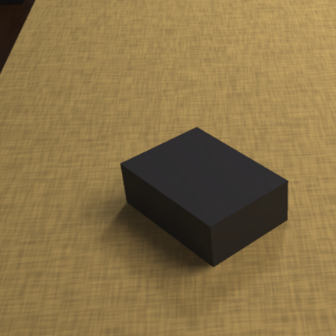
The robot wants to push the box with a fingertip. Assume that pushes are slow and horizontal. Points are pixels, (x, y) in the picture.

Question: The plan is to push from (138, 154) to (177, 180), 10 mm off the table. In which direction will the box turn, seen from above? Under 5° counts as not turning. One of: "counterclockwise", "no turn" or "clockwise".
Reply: no turn
